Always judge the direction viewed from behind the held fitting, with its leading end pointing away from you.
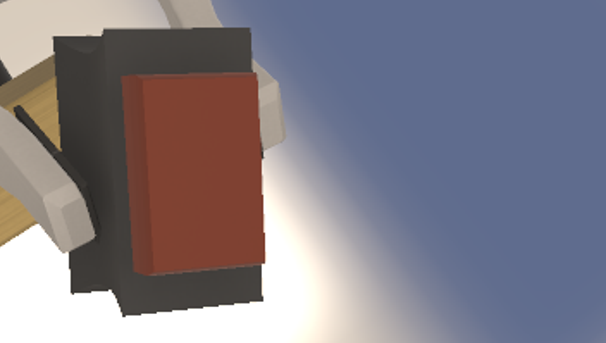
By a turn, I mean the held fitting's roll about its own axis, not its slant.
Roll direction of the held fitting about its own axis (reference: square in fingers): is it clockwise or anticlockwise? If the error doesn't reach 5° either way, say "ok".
Anticlockwise

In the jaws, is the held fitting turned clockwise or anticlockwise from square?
Anticlockwise
